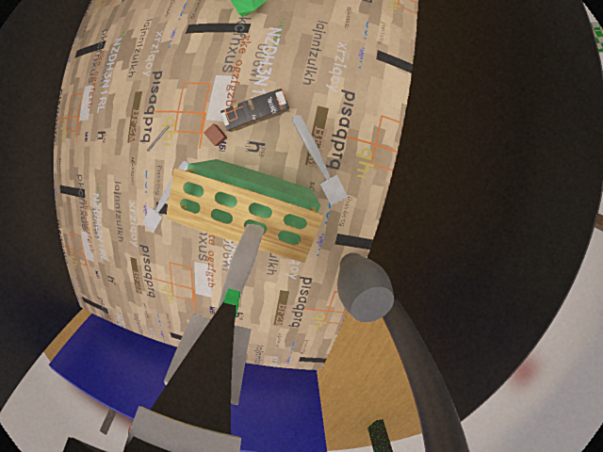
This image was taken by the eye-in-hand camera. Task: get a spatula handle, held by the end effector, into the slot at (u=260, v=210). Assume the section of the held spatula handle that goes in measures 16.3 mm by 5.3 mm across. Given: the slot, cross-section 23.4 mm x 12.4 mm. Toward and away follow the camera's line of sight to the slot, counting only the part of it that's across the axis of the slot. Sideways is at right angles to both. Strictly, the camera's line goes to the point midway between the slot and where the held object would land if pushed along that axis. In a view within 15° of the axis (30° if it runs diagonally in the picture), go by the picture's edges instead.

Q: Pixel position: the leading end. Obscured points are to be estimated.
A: (255, 226)
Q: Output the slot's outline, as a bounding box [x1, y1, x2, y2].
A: [248, 202, 272, 218]
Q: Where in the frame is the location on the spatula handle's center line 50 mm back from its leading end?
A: (244, 257)
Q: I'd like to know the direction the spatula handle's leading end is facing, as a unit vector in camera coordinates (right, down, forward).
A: [-0.02, -0.42, 0.91]
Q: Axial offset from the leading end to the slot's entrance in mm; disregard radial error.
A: Hard to tell from this far: probably 3 to 26 mm. A closer look would settle it.
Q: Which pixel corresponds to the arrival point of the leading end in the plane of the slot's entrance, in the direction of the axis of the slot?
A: (258, 220)
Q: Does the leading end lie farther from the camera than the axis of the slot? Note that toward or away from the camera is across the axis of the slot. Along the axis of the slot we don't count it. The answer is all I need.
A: Yes
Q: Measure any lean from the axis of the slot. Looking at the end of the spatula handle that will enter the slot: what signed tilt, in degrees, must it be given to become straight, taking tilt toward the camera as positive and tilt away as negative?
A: -6.3°
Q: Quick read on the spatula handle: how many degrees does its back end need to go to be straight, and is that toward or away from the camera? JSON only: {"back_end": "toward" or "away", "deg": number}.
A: {"back_end": "toward", "deg": 6.3}
